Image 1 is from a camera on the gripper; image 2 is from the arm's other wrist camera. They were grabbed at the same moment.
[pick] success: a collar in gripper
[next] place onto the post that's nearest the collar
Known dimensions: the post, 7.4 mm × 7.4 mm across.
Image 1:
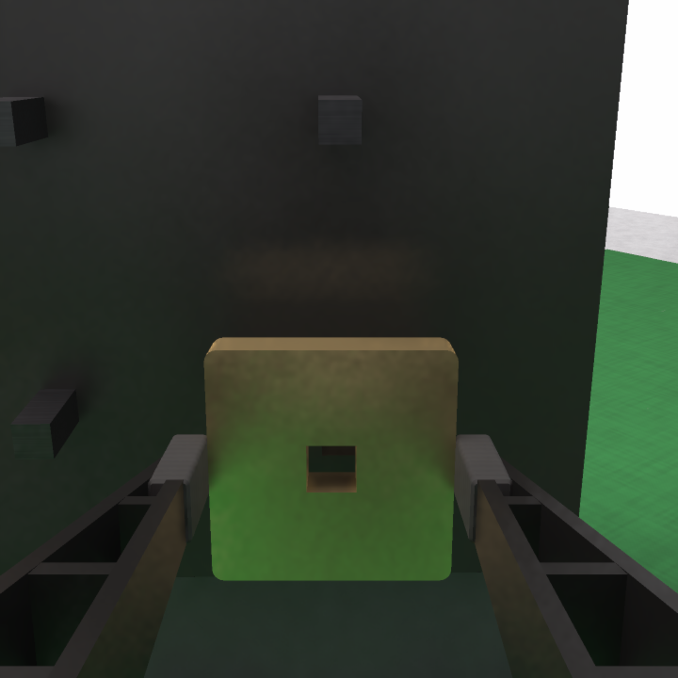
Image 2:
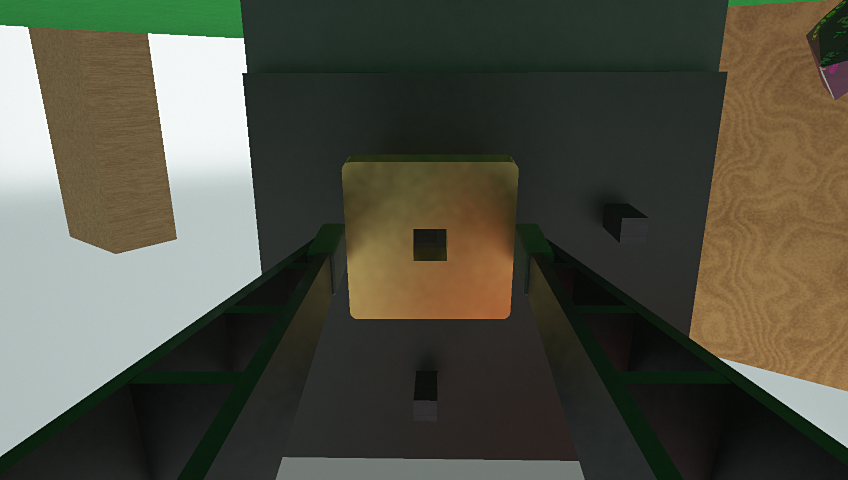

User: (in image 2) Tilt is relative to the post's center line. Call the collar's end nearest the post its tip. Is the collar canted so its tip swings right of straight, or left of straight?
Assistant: Left
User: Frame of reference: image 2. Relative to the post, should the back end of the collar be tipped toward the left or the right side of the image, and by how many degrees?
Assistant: Toward the left side, 2 degrees
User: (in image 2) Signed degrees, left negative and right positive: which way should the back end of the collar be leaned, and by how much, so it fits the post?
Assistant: -2°
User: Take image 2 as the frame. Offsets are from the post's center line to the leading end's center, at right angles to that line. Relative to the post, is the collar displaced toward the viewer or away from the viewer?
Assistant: Toward the viewer
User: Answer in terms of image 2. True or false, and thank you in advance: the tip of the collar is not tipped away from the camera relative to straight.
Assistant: True
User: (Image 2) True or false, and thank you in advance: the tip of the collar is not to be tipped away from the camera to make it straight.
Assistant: False
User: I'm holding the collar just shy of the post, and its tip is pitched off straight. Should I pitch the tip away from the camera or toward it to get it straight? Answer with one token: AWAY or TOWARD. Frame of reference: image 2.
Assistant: AWAY
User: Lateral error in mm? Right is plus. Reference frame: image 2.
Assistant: 1.8 mm
